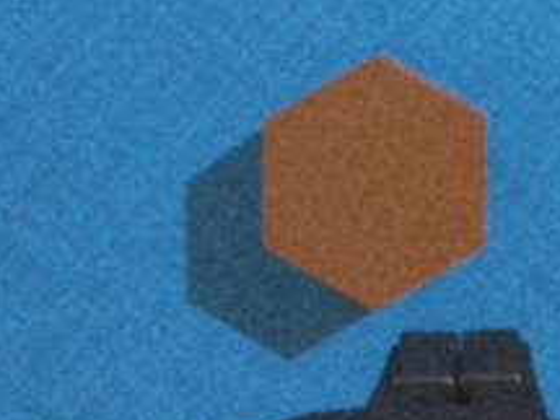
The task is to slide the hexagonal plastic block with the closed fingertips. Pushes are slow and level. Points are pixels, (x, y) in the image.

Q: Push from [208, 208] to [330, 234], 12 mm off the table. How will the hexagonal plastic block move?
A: It slides, and turns counterclockwise by about 25° (seen from above).
